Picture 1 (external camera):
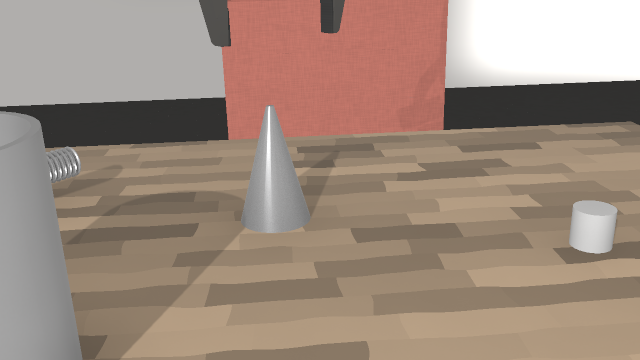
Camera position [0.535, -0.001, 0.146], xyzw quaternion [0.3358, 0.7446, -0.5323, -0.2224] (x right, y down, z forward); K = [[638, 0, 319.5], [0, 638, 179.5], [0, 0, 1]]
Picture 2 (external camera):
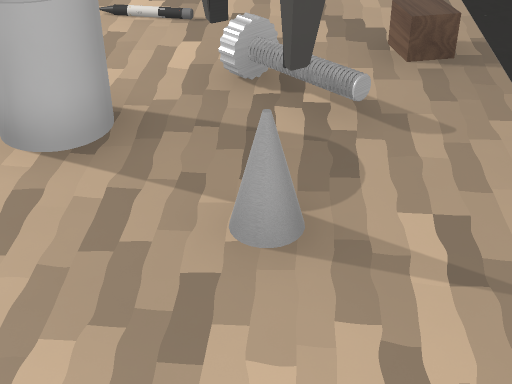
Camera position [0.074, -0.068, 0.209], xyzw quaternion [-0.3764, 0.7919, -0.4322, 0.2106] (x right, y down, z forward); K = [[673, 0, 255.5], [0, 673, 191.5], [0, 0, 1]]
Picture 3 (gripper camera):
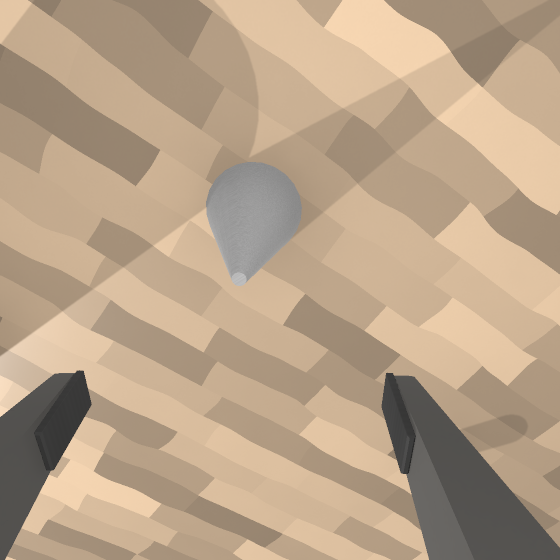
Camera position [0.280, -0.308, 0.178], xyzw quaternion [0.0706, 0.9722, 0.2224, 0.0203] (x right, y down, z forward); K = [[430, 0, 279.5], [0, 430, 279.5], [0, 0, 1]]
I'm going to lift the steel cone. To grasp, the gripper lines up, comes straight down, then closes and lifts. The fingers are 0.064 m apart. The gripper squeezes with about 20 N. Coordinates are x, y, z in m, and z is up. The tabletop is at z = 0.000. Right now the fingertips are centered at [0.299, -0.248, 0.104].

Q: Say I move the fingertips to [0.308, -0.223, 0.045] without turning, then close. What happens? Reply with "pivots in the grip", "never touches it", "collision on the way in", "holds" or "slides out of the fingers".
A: never touches it

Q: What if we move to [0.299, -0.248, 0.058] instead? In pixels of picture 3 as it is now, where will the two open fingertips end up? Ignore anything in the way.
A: [148, 290] and [352, 291]

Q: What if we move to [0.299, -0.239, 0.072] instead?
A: [144, 338] and [361, 339]

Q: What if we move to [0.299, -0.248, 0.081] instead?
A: [124, 328] and [364, 330]

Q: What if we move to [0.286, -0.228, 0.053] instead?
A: [207, 329] and [394, 330]
